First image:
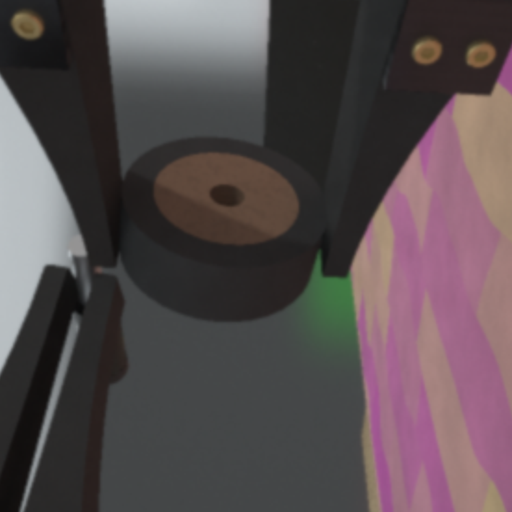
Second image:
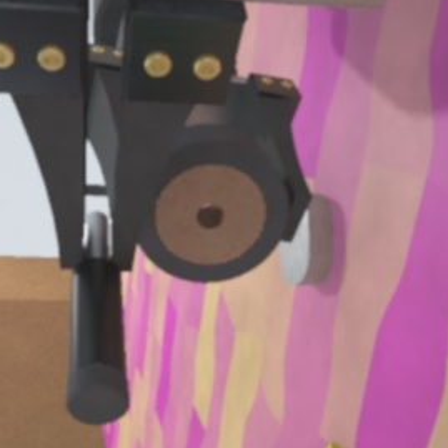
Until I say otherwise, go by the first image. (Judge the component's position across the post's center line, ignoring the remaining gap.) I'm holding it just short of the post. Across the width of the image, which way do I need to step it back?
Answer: To the left.
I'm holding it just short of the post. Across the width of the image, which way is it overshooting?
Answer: To the right.
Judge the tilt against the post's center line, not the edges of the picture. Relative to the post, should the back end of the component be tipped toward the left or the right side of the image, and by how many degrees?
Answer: Toward the left side, 7 degrees
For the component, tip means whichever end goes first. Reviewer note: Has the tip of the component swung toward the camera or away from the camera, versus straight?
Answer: The tip has swung 9° toward the camera.
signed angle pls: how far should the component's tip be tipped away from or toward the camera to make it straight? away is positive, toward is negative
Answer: +9°
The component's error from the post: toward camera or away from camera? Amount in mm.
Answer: Toward camera, 9.3 mm.
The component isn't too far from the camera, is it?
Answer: No, it isn't.
